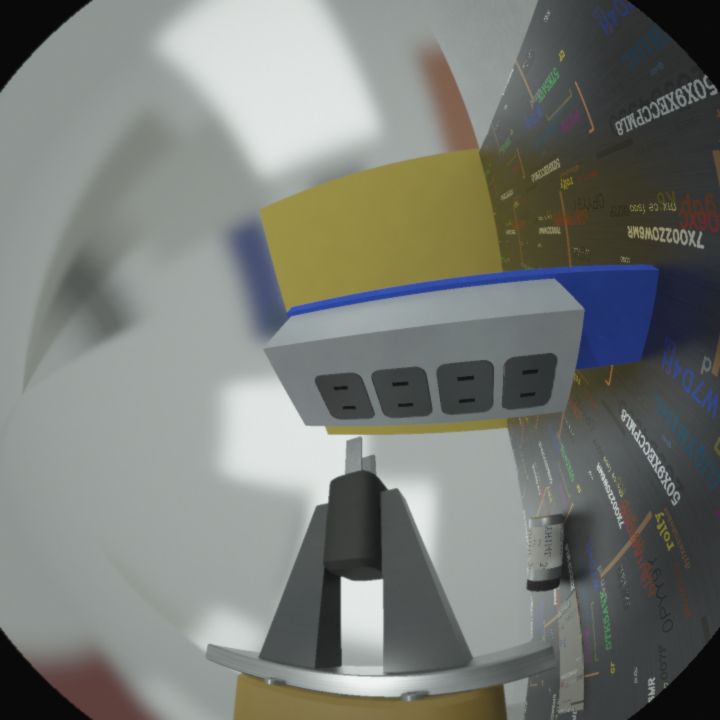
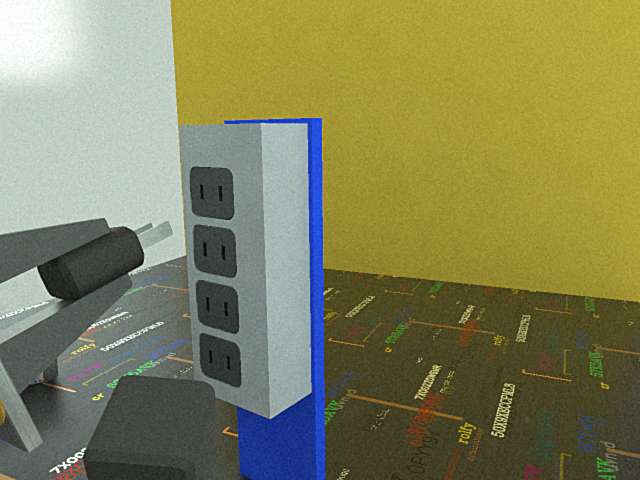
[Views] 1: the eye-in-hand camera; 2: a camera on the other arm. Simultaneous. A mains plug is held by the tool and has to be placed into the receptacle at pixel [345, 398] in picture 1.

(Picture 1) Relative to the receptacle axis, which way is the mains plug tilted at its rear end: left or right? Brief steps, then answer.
Tip at [361, 447]
50 mm back along its center line: [361, 570]
If it were straight, that would be at [324, 568]
The difference has a component of 33.6 px right
At about 3.28 px/mm, that's 33.6 / 3.28 = 10.2 mm
Its rear end leans asin(10.2 / 50) = 12° that way, so its tip points left
So: right
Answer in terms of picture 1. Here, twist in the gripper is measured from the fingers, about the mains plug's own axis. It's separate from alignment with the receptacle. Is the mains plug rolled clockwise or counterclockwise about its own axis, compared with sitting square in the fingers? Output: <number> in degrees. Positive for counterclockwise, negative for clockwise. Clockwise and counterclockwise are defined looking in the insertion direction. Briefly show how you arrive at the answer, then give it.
Across its tip, its midline runs from [354, 450] to [368, 445]
Square in the fingers, that would run from [354, 449] to [368, 445]
So it's rolled about 1° counterclockwise
So: 1
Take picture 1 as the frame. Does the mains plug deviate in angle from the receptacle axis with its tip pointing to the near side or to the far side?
far side
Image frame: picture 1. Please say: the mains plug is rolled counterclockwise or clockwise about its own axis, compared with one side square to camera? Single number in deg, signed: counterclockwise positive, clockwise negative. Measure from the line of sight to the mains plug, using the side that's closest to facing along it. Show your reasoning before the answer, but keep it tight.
Across its tip, its midline runs from [354, 450] to [368, 445]
Square to the camera, that would run from [353, 447] to [369, 447]
So it's rolled about 25° counterclockwise
So: 25
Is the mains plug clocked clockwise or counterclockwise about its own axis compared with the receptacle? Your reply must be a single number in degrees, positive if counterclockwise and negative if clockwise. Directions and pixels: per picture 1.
9
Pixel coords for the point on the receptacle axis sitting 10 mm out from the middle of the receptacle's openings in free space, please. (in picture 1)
[339, 413]
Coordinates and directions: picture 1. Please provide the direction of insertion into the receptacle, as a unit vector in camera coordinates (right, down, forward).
[0.23, -0.58, 0.78]
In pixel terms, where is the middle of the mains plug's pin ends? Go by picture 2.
[161, 228]
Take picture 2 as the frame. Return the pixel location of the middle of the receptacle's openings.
[211, 192]
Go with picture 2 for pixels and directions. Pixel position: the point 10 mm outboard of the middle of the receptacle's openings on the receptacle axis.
[194, 195]
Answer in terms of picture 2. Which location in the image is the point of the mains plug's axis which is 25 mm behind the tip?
[113, 251]
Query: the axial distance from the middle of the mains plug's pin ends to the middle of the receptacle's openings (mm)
26.0
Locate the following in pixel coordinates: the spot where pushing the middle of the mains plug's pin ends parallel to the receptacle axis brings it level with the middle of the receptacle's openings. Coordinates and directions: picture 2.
[206, 220]
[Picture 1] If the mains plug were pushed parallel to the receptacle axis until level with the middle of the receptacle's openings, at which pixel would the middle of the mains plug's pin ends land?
[373, 403]
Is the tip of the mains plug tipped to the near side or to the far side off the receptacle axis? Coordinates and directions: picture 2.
near side
